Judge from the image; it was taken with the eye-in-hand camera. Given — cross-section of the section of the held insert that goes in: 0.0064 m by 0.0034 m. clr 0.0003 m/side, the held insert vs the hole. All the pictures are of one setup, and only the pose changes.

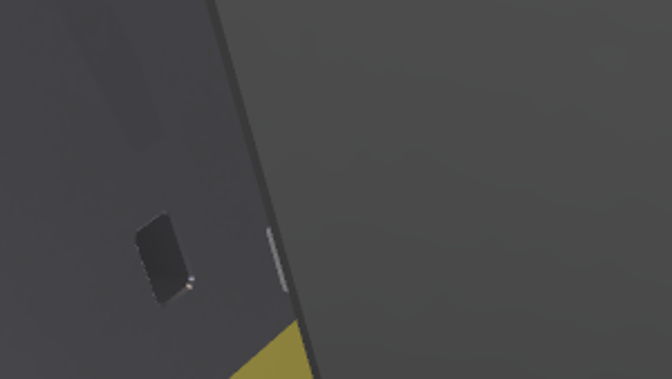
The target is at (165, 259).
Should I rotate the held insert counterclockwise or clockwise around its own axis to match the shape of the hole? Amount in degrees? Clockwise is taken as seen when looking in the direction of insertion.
0°

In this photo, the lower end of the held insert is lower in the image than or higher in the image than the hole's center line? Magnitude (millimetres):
3.1 mm higher
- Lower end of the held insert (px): (287, 250)

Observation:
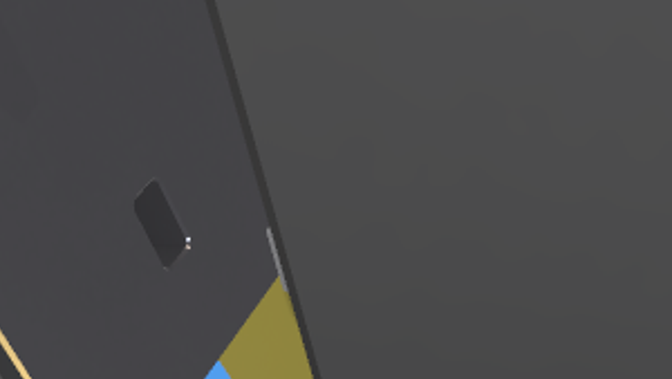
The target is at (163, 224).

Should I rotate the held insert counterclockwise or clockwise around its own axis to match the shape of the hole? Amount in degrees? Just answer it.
5° counterclockwise

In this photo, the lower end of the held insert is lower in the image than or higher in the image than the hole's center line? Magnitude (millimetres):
2.0 mm lower
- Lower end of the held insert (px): (287, 250)

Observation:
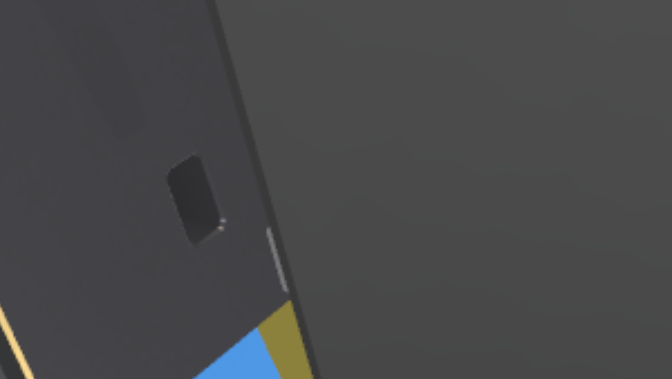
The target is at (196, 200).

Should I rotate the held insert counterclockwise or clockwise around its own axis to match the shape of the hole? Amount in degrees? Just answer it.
0°

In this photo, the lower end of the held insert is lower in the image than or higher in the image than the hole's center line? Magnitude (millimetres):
2.5 mm lower
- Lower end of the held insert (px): (287, 250)

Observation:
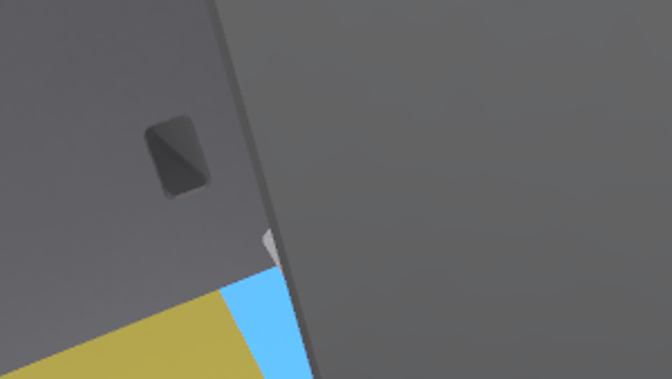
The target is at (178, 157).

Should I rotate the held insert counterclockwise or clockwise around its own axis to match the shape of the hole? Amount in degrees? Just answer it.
16° clockwise

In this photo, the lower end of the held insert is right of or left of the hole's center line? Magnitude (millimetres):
0.1 mm right
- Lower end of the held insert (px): (287, 250)

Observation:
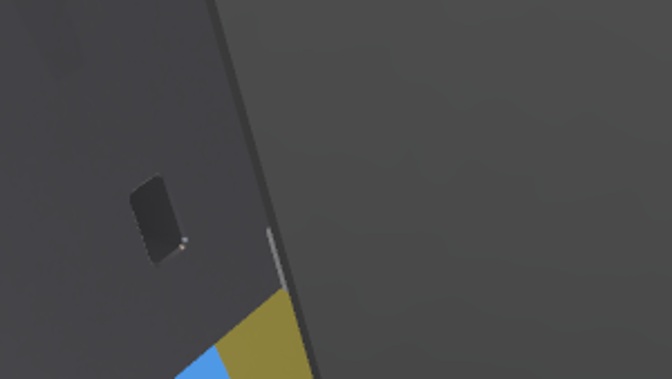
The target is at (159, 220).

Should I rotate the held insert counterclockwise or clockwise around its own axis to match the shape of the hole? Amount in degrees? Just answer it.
0°

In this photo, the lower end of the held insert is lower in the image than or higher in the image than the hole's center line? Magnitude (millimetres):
0.0 mm
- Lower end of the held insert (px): (287, 250)

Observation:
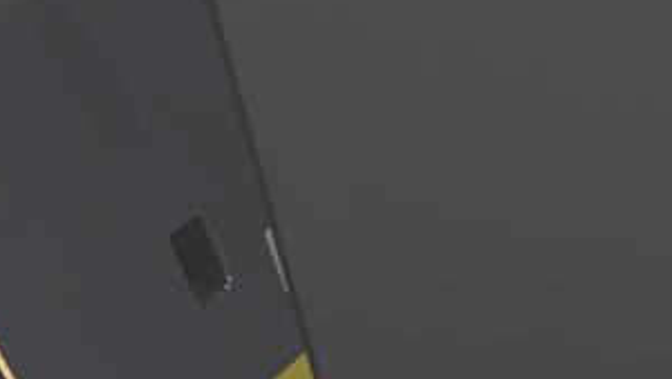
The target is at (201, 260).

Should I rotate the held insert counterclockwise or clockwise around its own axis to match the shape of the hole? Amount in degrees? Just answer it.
4° clockwise

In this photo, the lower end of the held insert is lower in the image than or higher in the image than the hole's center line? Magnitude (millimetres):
1.5 mm higher
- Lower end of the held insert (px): (287, 251)

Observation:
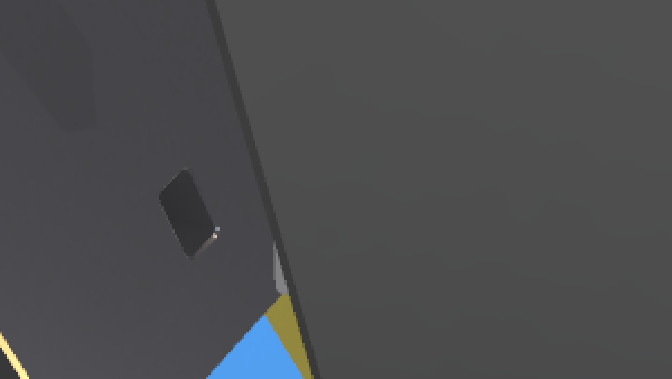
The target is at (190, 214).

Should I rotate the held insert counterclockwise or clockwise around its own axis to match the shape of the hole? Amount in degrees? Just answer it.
27° counterclockwise

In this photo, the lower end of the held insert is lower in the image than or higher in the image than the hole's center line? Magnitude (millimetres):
1.1 mm lower
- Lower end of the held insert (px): (287, 251)

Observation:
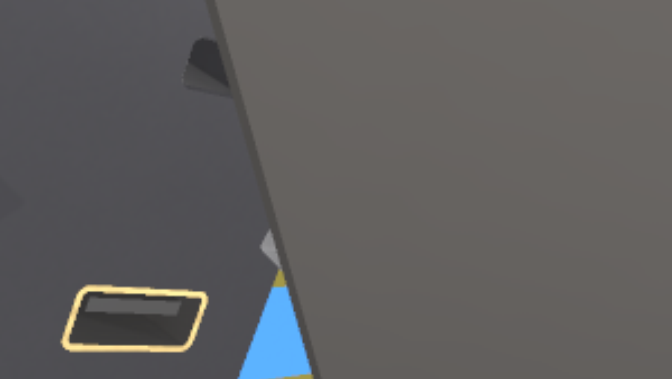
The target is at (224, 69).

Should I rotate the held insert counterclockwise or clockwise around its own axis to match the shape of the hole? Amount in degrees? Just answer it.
31° counterclockwise

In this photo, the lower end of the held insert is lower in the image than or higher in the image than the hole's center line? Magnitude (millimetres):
9.7 mm lower
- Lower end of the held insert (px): (287, 250)
